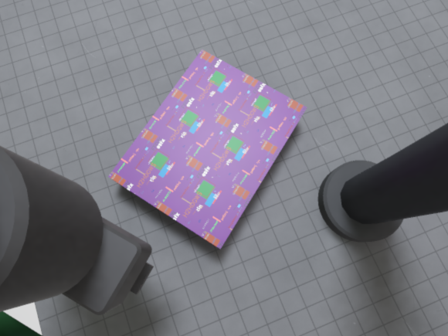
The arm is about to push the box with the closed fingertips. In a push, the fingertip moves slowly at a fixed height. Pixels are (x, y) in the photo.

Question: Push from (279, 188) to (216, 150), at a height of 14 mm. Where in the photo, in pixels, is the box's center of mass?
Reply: (210, 146)

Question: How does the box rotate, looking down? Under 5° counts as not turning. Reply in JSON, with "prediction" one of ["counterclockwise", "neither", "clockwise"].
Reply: {"prediction": "neither"}
